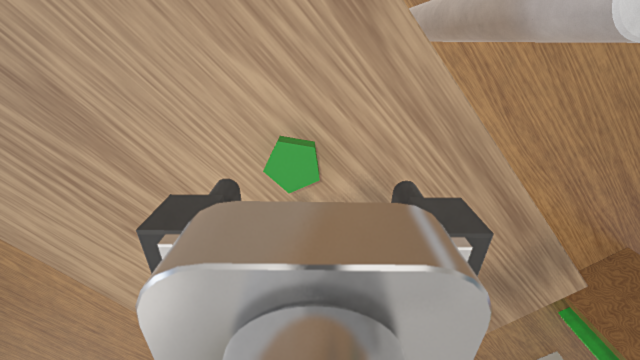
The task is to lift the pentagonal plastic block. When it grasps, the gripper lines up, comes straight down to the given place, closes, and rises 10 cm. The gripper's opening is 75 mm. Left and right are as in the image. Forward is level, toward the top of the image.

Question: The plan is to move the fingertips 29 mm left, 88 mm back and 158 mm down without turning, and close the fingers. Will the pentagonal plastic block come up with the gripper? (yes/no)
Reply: no

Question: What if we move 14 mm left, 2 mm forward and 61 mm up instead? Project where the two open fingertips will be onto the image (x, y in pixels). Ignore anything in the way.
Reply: (140, 296) and (393, 298)

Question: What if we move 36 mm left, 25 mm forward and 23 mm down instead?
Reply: (178, 135) and (319, 137)

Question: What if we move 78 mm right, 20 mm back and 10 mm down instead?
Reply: (388, 217) and (519, 219)

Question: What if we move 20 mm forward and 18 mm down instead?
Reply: (245, 146) and (387, 148)
